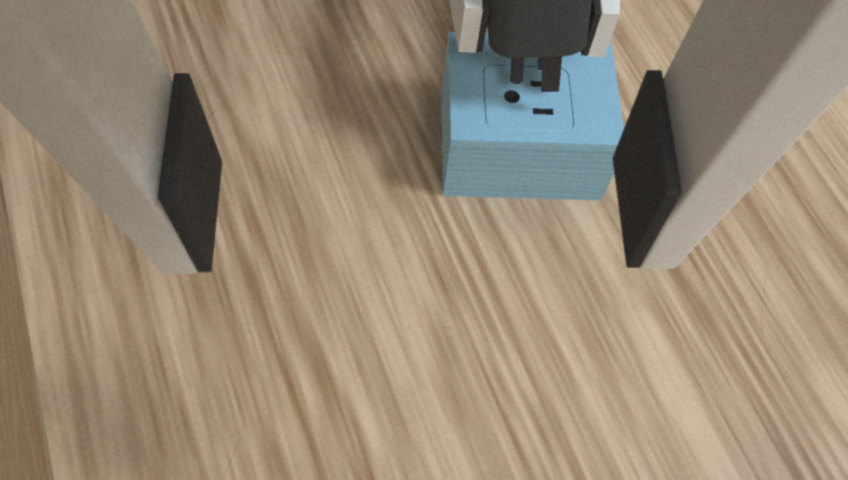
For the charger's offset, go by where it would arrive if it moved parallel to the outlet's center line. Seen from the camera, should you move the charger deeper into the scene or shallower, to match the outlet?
Deeper
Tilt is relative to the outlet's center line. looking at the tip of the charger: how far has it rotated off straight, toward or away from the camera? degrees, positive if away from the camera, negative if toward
-11°
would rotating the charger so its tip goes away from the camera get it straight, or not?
yes
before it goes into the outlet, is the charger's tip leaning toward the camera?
yes
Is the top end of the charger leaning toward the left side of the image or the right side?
Left side
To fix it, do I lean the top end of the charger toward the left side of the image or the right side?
Right side
